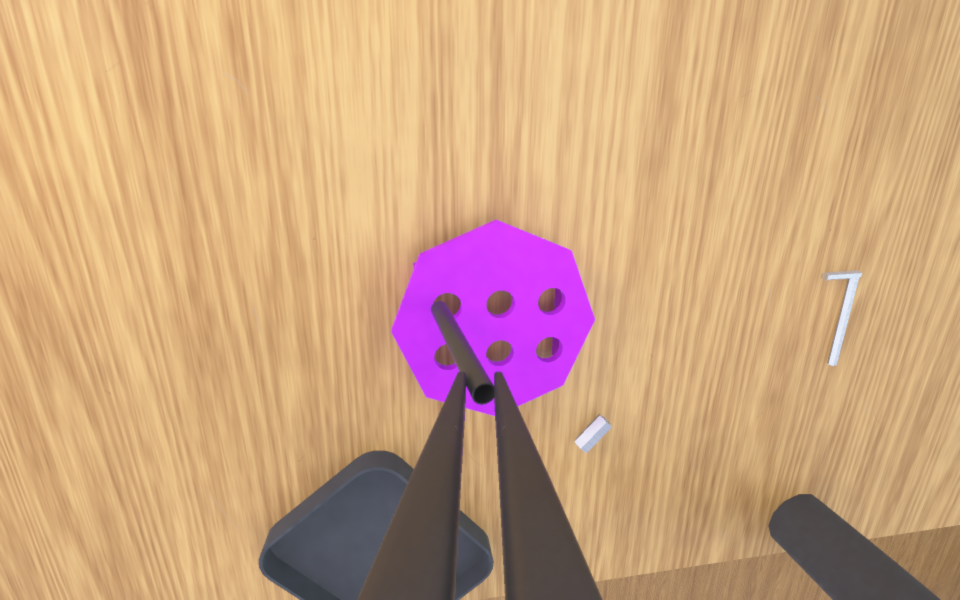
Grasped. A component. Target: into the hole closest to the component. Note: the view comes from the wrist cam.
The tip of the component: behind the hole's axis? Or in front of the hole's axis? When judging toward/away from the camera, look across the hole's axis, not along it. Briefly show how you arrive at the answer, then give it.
Tip at (439, 308), hole at (447, 307)
Gap along the axis ≈ 12.3 mm
Pushed straight in, it lands at (437, 302)
Its miss has a component of 6.7 px toward the viewer
Scale that way ≈ 1.49 px/mm
Offset = 6.7 / 1.49 = 4.5 mm
Answer: In front

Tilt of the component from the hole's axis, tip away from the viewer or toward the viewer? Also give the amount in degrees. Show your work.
Tip at (439, 308)
50 mm back along its center line: (458, 345)
If it were straight, that would be at (446, 340)
The difference has a component of 8.7 px away from the viewer
At about 1.84 px/mm, that's 8.7 / 1.84 = 4.7 mm
Its back end leans asin(4.7 / 50) = 5° that way, so its tip points toward the viewer
Answer: 5° toward

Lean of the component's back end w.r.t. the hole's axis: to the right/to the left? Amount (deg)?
6° right

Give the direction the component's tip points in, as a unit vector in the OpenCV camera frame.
[-0.28, -0.35, 0.89]

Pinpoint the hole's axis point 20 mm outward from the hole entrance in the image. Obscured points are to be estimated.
(450, 317)

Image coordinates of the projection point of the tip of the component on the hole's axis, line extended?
(449, 313)
